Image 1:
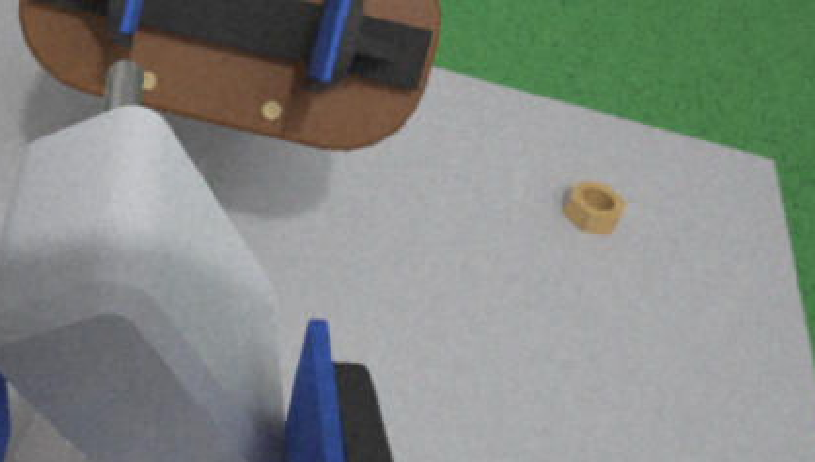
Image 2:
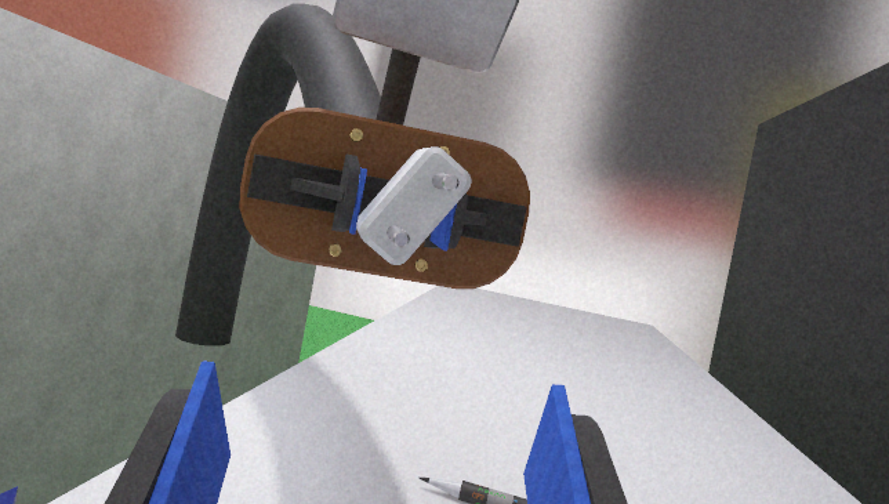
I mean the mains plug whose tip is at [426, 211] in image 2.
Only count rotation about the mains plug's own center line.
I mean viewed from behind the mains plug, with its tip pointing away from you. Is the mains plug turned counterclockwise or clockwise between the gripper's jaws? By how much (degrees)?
31 degrees counterclockwise
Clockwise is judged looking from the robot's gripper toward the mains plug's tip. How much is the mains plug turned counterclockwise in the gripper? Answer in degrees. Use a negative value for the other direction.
31
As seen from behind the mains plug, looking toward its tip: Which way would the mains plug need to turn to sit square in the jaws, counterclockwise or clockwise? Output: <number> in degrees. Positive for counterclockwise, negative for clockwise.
-31
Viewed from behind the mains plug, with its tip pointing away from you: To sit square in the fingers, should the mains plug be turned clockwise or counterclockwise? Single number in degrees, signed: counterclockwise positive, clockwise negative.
-31
